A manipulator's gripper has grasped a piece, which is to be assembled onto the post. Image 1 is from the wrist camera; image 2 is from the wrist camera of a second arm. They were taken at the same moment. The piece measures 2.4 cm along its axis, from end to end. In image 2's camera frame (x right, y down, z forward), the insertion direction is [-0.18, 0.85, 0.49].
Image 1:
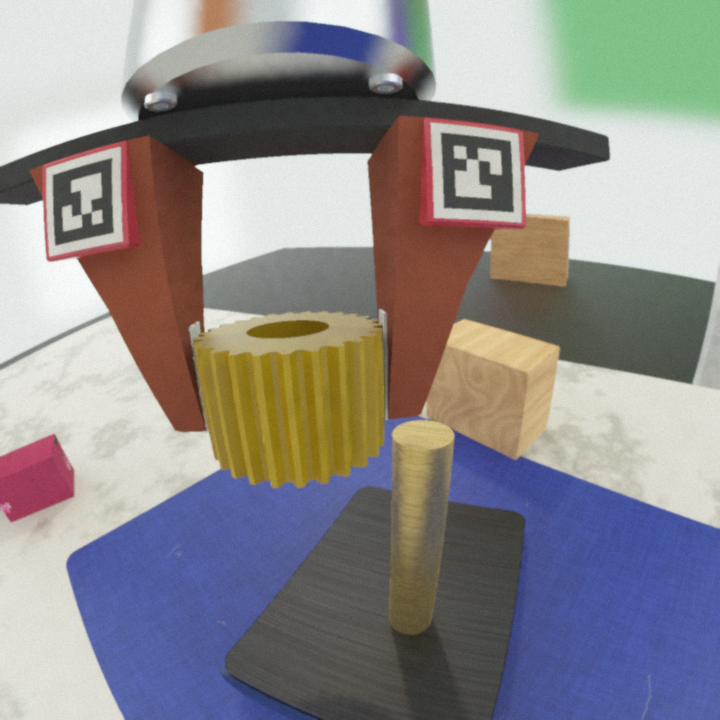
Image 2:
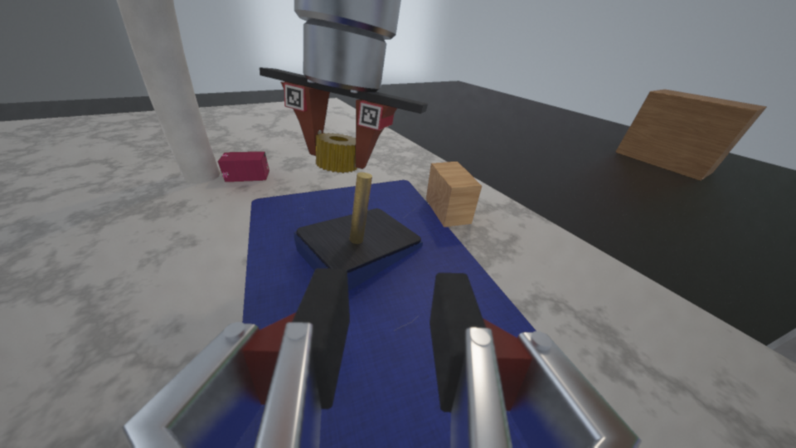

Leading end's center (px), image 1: [298, 437]
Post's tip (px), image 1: [423, 434]
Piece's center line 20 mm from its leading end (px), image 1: [289, 346]
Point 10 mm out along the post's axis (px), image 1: [424, 391]
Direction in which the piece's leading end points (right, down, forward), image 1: [0.03, 0.96, 0.29]
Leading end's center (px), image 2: [336, 165]
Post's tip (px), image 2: [364, 175]
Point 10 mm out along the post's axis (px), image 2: [366, 164]
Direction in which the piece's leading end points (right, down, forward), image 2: [-0.18, 0.85, 0.49]
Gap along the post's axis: 1.4 mm
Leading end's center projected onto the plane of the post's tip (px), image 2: [336, 167]
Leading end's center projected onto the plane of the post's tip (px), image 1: [298, 443]

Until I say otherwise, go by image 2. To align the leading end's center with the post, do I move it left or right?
Right

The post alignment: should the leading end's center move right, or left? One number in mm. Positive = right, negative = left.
24.7

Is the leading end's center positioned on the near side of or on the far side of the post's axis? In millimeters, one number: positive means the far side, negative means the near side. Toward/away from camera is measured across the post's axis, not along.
11.1
